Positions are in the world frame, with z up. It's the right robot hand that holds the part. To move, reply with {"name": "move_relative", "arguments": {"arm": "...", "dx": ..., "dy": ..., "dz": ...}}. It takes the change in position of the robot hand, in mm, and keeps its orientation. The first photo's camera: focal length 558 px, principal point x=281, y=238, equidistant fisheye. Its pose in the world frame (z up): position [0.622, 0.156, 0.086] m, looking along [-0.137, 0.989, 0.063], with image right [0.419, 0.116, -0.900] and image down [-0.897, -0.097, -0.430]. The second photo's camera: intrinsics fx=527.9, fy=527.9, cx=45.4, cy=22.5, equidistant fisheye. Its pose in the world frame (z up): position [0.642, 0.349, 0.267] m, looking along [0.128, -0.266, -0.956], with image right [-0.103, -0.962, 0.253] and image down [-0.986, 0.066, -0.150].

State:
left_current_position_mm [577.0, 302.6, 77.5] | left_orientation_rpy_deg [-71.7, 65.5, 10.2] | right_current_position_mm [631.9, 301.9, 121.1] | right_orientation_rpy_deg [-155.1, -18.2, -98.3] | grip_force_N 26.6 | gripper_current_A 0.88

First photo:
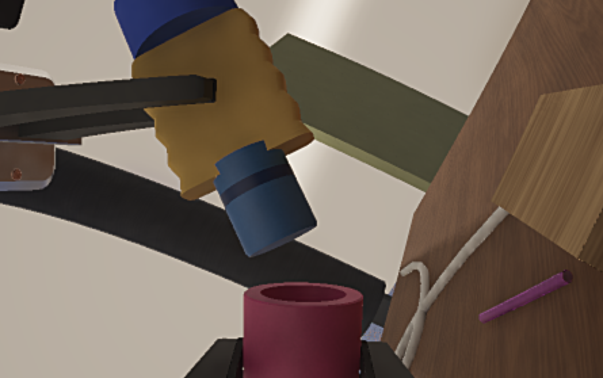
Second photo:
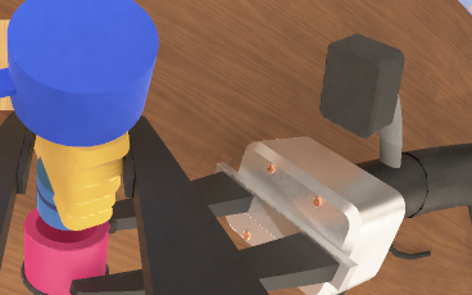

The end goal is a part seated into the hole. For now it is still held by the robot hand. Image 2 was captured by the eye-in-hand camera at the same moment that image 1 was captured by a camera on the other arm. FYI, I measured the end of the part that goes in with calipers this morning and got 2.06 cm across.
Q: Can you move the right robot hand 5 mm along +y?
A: {"name": "move_relative", "arguments": {"arm": "right", "dx": 0.0, "dy": 5.0, "dz": 0.0}}

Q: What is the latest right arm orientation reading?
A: [-155.1, -18.2, -98.3]

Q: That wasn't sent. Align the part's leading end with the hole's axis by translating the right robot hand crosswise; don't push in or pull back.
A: {"name": "move_relative", "arguments": {"arm": "right", "dx": 2.3, "dy": -2.2, "dz": -5.3}}
